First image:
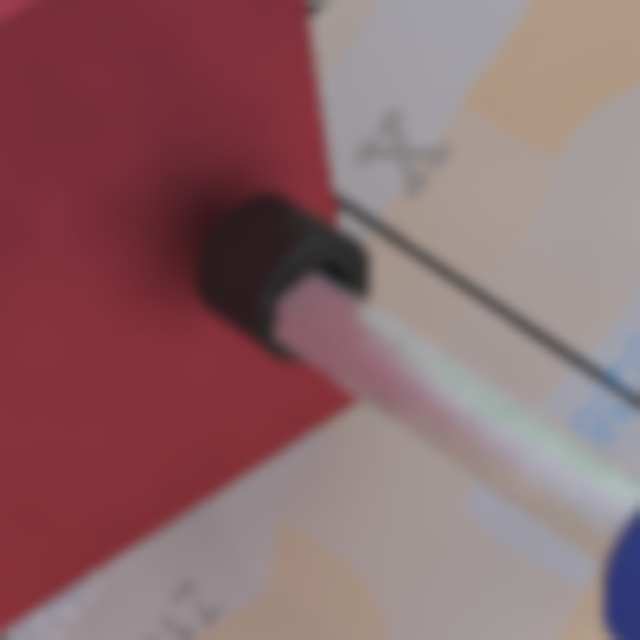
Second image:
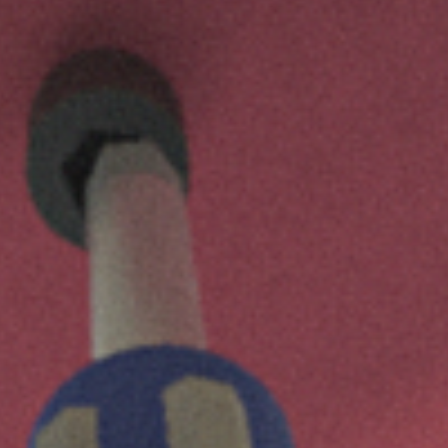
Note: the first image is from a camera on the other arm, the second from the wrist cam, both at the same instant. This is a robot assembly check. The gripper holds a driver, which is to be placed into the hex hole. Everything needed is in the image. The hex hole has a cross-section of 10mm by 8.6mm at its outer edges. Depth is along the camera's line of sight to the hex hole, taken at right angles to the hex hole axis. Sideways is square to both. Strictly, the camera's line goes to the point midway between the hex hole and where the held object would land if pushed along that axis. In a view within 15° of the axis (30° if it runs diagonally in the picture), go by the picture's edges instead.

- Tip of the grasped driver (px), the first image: (302, 308)
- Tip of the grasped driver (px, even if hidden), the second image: (133, 182)
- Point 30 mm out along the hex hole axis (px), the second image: (114, 304)
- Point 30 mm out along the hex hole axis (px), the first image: (505, 418)
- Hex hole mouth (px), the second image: (108, 175)

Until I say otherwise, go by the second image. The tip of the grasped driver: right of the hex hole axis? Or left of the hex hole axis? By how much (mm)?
2.5 mm right

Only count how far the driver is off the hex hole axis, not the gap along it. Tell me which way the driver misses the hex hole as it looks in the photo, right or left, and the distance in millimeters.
Right, 2.5 millimeters
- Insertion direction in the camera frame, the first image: [-0.49, -0.45, 0.75]
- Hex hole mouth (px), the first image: (318, 299)
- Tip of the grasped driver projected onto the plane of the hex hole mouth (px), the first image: (301, 308)

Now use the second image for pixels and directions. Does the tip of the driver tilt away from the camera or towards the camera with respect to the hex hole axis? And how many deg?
0°
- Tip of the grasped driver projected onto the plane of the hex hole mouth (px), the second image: (133, 182)
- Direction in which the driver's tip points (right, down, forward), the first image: [-0.48, -0.45, 0.75]

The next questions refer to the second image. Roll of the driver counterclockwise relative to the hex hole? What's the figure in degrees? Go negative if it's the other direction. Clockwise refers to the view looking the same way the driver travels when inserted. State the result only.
15

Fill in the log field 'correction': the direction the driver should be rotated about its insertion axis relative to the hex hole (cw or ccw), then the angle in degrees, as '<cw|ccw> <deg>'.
cw 15
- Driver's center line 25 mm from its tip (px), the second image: (143, 289)

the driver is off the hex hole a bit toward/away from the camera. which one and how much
away, 0.8 mm

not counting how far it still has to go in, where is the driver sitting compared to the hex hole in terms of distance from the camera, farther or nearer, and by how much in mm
farther, 0.8 mm

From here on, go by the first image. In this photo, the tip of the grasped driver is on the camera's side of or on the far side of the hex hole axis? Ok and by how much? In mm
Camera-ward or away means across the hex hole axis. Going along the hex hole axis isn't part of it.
1.8 mm to the camera's side

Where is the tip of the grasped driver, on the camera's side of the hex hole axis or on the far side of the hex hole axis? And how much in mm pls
1.8 mm to the camera's side
